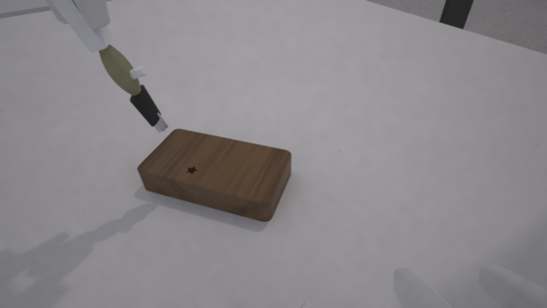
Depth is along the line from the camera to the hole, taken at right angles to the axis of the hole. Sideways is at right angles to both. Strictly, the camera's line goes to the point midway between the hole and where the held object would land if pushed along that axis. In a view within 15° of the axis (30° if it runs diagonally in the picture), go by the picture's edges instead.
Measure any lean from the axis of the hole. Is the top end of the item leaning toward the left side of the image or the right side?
Left side
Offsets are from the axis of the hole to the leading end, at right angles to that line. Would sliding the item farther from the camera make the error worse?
Yes
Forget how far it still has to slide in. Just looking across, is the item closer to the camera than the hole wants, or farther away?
farther away
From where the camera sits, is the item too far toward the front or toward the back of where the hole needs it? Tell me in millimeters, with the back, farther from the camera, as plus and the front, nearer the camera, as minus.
+8.8 mm
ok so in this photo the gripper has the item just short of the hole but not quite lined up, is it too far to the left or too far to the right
too far to the left
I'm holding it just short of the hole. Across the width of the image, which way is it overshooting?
To the left.
